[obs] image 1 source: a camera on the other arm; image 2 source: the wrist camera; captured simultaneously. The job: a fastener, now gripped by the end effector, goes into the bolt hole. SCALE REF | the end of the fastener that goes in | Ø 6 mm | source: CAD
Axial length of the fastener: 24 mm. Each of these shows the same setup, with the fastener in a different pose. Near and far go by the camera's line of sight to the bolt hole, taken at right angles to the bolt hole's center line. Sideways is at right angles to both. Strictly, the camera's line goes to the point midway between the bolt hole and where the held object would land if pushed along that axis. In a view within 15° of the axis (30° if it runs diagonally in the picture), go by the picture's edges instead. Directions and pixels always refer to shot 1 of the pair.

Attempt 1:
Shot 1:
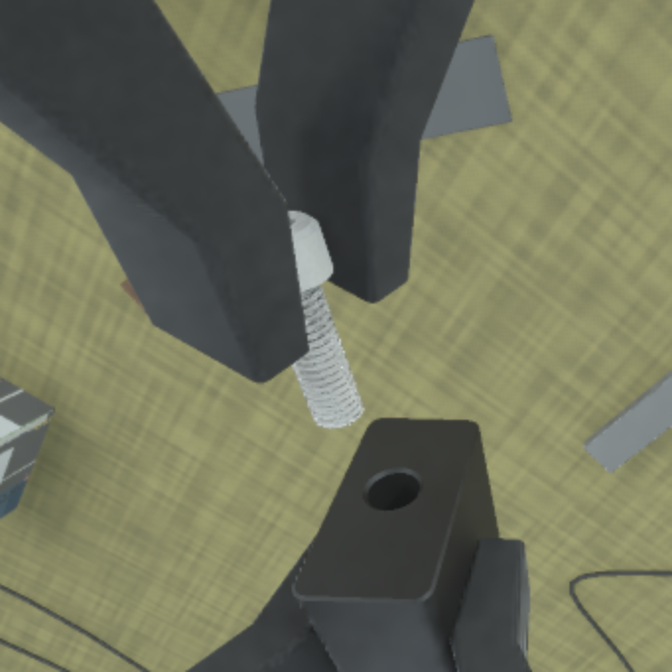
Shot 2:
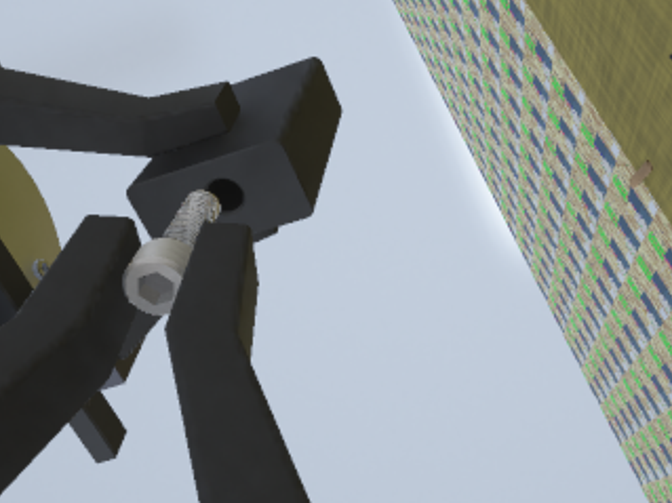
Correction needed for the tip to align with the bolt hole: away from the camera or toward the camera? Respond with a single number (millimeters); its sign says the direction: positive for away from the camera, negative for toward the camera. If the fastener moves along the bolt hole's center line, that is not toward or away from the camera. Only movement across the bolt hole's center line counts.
-3.6

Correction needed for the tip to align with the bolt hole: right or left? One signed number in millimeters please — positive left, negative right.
-3.0

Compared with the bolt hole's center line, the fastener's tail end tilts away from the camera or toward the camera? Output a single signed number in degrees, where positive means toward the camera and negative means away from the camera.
-3

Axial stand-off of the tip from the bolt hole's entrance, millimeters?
11.5 mm

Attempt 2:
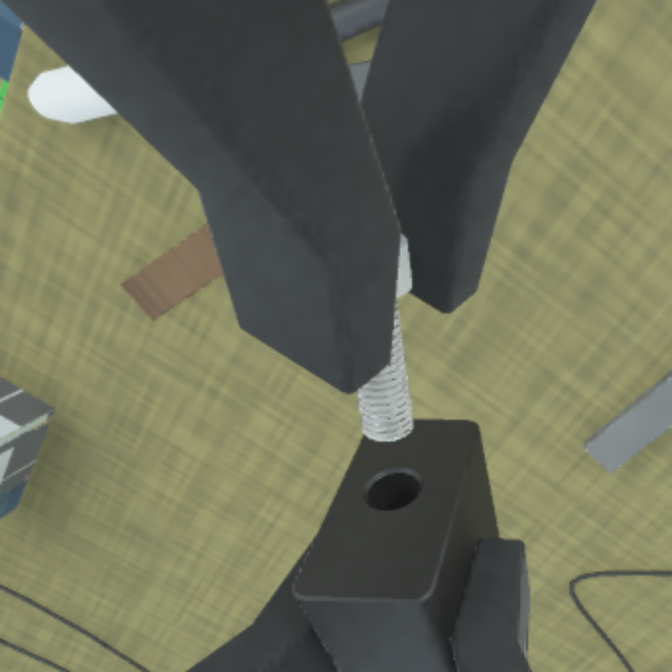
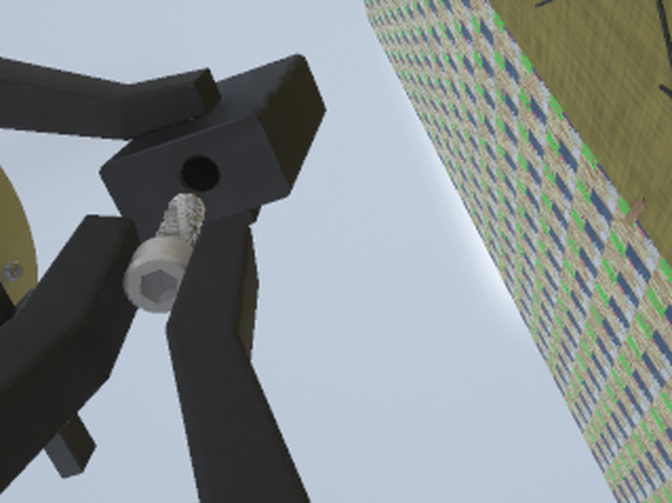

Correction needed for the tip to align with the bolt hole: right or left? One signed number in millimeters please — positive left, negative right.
1.8

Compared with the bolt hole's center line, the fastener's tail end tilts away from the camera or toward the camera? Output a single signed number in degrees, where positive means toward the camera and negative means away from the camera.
-6

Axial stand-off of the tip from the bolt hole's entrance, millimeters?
10.5 mm

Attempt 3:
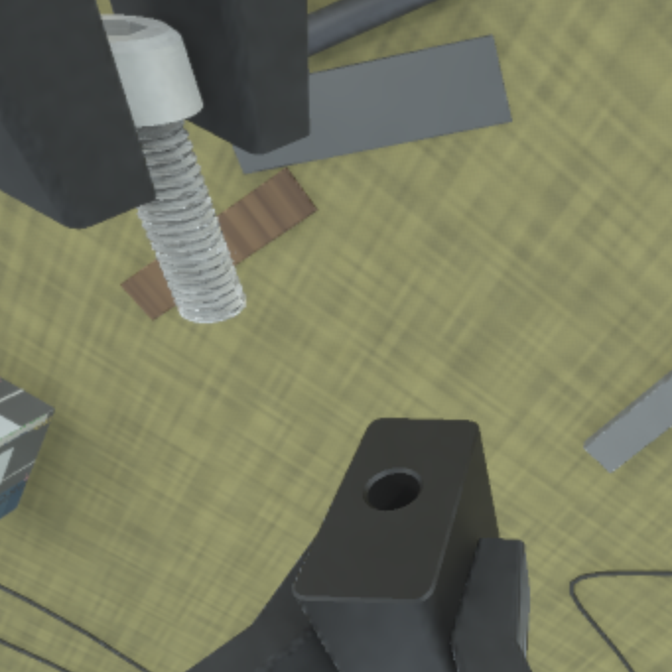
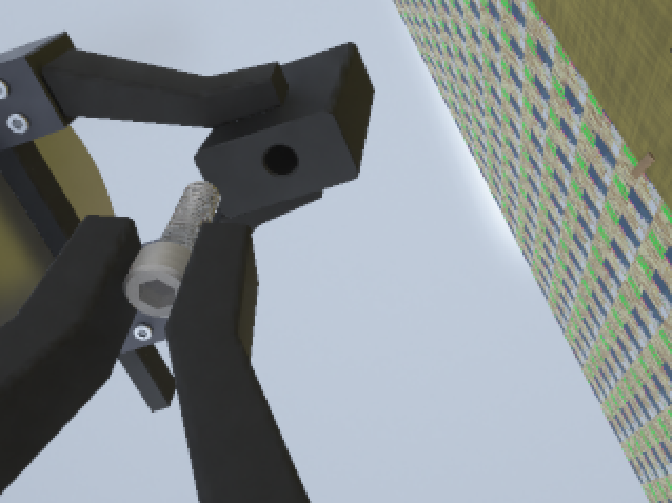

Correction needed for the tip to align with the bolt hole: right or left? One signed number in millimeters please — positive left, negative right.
-10.2

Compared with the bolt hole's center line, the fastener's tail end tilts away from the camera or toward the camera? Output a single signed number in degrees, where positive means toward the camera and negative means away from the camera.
3

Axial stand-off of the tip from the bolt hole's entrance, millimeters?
29.6 mm

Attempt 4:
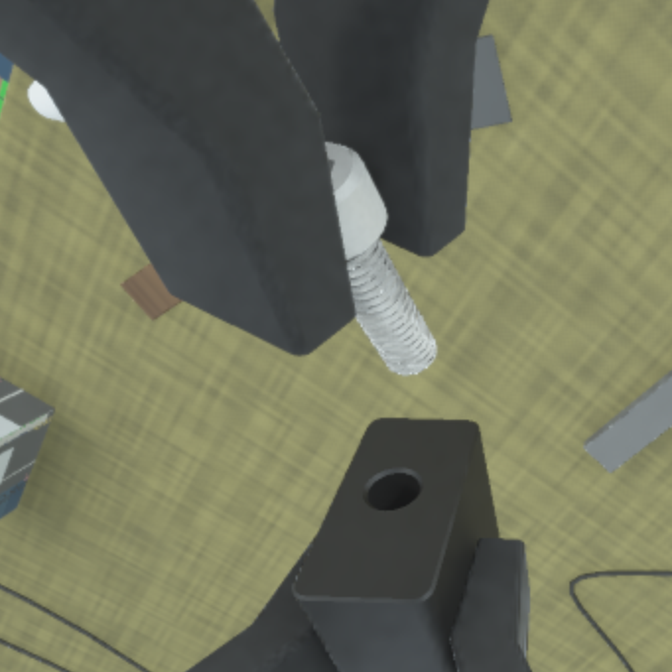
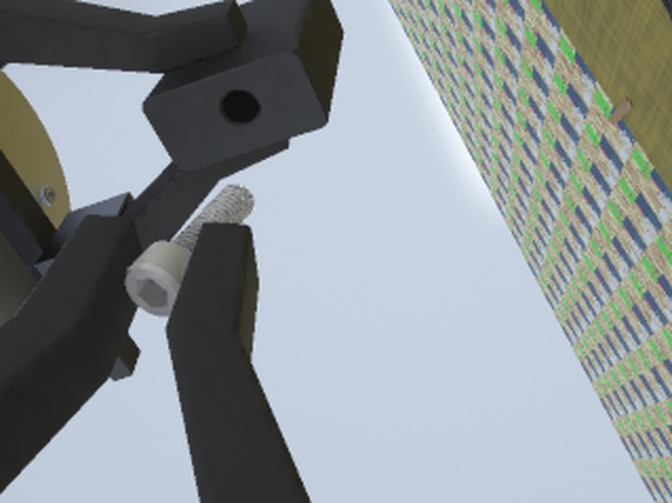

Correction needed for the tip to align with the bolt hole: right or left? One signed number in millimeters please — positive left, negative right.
6.6

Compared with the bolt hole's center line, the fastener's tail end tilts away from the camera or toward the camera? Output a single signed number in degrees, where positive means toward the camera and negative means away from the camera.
13

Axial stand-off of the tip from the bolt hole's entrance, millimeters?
21.2 mm

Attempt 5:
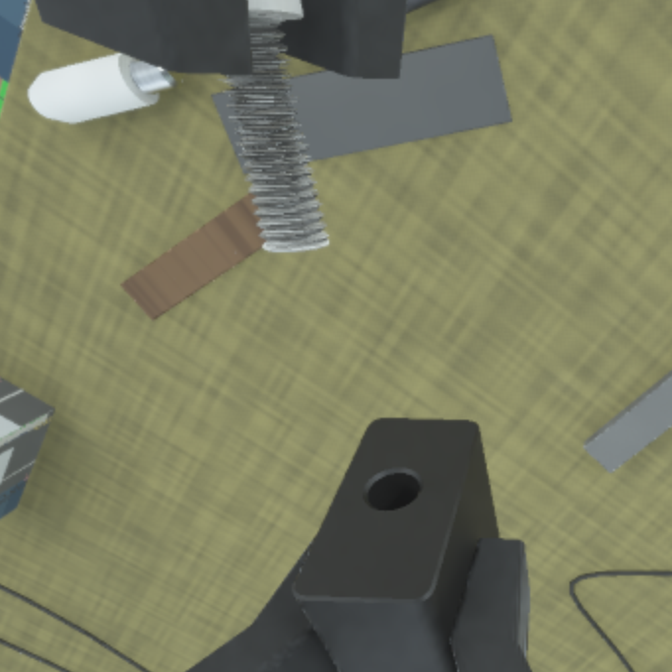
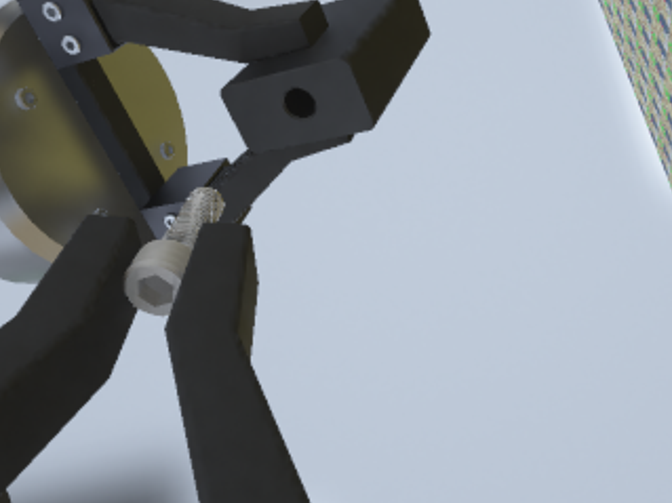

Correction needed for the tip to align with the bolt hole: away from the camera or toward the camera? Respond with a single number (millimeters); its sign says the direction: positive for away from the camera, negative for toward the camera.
0.9

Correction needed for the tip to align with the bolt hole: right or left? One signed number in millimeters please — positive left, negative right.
-1.1

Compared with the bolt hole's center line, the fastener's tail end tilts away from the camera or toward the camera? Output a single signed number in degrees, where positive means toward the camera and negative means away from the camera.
-14

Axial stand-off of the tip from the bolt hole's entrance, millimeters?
35.3 mm

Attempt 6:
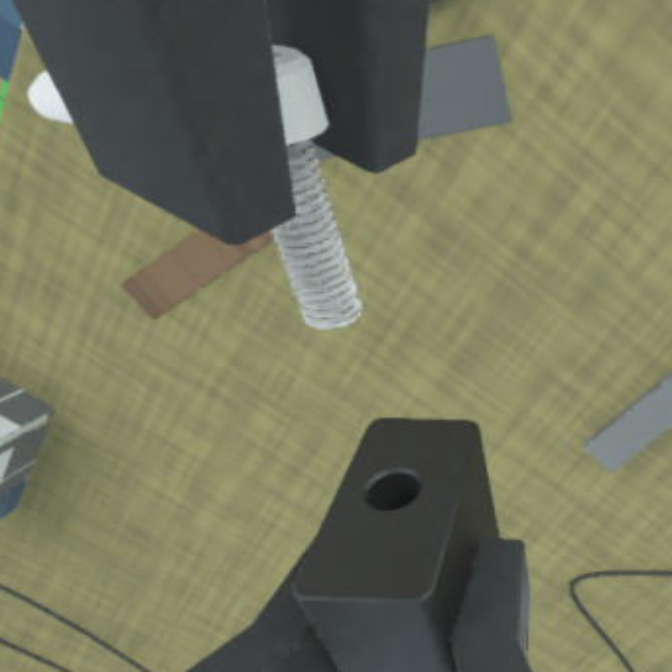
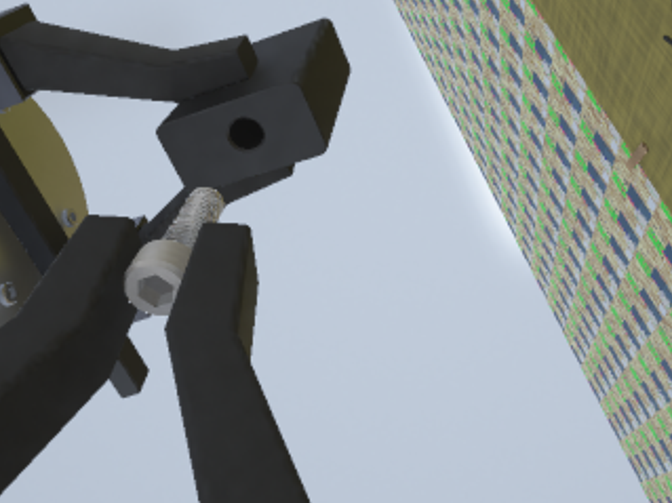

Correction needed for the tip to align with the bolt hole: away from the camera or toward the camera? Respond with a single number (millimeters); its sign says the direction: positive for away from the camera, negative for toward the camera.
0.0

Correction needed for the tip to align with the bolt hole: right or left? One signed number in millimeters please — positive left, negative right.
0.0

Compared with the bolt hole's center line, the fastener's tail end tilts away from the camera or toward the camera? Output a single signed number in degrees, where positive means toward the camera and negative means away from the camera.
0

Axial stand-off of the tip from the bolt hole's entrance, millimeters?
27.0 mm
